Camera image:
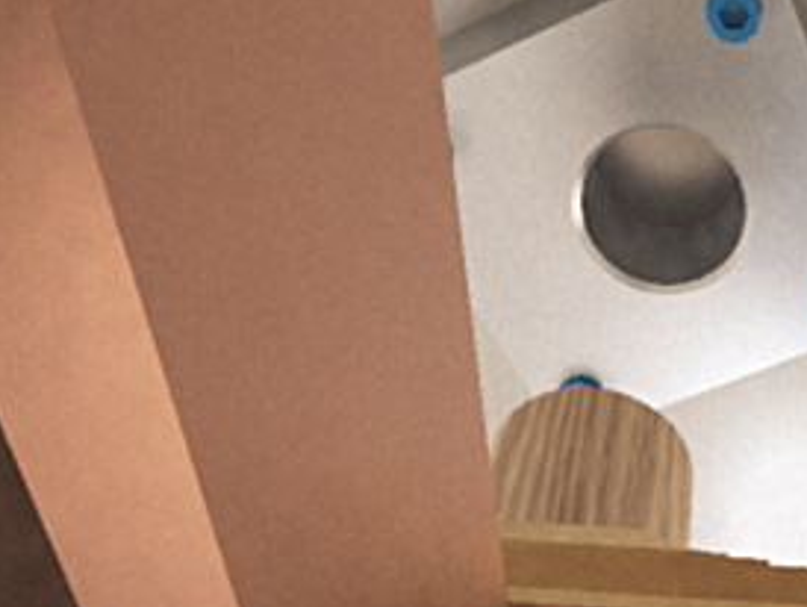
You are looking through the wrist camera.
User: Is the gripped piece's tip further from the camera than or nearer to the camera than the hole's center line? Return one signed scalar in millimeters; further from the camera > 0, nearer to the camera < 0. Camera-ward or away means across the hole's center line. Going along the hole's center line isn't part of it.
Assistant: 2.5
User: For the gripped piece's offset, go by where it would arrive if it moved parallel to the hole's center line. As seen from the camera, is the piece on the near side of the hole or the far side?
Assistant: far
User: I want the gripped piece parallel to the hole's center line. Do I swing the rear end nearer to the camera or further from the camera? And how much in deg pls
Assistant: Further, 2 degrees
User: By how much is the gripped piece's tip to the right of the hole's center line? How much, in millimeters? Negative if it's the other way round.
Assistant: -3.1
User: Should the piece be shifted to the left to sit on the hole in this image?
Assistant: No
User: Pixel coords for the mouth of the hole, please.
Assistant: (663, 213)
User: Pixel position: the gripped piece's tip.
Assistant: (594, 460)
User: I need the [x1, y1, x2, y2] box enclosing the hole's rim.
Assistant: [580, 130, 746, 288]
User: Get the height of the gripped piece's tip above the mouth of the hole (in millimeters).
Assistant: 43.0 mm
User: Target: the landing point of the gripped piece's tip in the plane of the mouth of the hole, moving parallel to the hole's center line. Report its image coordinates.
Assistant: (632, 229)
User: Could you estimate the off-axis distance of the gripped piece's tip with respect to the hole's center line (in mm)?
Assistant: 4.0 mm
